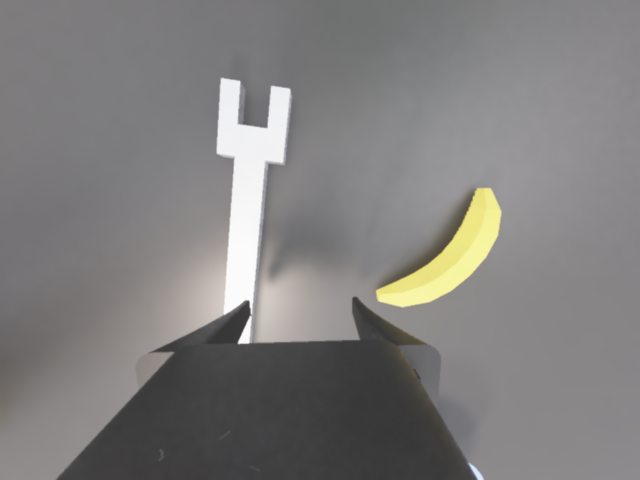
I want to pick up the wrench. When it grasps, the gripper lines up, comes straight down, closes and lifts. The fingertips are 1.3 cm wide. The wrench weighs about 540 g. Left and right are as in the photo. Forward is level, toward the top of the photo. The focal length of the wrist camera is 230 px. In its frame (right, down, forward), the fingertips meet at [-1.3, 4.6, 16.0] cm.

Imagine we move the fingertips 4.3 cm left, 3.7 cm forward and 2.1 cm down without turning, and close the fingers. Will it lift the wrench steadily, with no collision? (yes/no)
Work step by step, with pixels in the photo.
Open fingertips: [198, 249] and [292, 247]
Their height above the table: 0.8 cm
Way in: clear.
The fingers overlap it by 0.4 cm from their tips.
Width at the pads: 2.2 cm
Once gripped, the pads press on it about 10° from head-on.
Weight: about 540 g
Center of mass: [245, 247], 0.1 cm horizontally from the middle of where it's gripped
The pads can hold that.
Answer: yes

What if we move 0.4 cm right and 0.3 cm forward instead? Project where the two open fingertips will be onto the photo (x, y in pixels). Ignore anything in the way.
[256, 302] and [357, 300]

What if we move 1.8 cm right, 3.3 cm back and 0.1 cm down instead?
[278, 350] and [374, 347]

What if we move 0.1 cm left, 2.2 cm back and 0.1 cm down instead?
[250, 336] and [349, 334]
